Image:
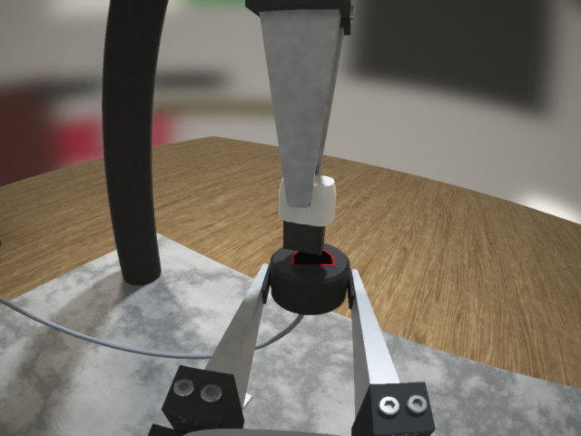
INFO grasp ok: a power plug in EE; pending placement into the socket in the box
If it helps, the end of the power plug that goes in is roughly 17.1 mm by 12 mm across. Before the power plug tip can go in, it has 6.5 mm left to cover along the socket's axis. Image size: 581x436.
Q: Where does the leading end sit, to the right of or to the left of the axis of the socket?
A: Left
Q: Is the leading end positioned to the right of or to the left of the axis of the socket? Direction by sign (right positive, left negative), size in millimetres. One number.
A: -4
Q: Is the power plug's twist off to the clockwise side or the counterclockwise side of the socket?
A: clockwise
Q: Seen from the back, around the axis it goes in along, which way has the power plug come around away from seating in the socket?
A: Clockwise
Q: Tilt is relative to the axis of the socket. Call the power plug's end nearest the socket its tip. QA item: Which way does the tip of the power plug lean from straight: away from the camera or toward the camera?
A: The tip leans 3° away from the camera.
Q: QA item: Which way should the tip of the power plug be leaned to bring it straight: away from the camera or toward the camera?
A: The tip should be leaned 3° toward the camera.
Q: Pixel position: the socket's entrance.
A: (312, 257)
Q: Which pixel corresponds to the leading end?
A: (305, 245)
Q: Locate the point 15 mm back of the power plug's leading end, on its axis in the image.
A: (306, 216)
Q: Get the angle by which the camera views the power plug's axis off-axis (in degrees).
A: 58°
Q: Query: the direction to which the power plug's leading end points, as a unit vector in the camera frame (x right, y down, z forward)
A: [-0.02, 0.89, 0.45]
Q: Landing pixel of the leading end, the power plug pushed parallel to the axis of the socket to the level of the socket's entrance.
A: (304, 257)
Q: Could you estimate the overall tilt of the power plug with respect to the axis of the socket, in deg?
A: 3°
